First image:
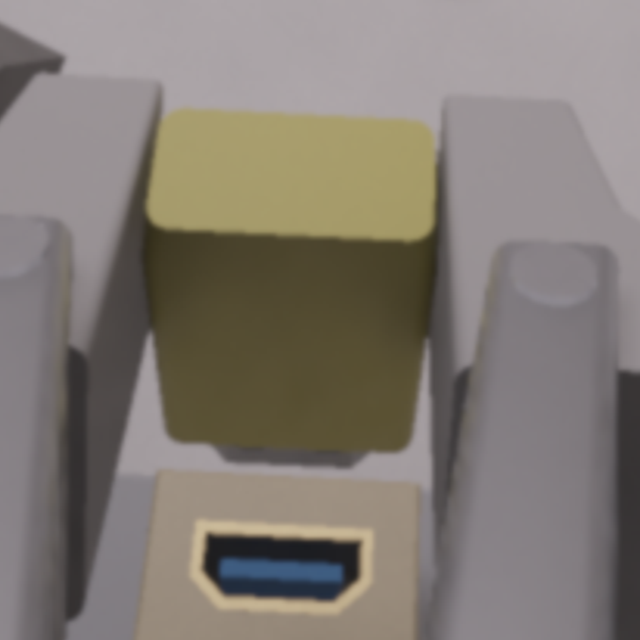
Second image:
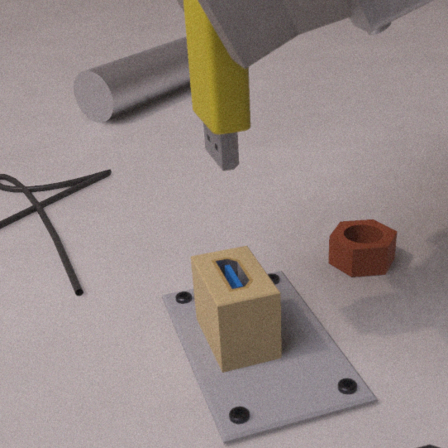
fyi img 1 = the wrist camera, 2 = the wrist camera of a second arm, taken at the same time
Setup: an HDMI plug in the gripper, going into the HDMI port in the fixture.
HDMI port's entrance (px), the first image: (281, 567)
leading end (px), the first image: (291, 436)
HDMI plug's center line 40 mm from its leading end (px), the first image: (294, 192)
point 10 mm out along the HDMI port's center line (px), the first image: (281, 530)
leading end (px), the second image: (223, 159)
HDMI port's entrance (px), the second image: (233, 272)
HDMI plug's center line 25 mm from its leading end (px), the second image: (216, 44)
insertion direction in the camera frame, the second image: [0.01, 0.83, 0.56]
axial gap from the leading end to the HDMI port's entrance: 29.9 mm
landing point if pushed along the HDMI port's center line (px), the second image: (230, 271)
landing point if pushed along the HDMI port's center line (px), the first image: (290, 560)

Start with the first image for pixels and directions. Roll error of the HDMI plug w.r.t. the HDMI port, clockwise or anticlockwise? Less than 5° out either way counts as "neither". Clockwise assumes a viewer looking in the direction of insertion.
neither

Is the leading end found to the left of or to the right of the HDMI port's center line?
right

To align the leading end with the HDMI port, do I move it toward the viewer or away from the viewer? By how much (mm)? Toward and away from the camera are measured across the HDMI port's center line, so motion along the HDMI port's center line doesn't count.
toward, 0.6 mm

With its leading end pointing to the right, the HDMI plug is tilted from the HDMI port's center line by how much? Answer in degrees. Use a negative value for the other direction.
0

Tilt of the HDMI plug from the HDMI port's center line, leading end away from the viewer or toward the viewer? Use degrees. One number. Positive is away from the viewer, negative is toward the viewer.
0
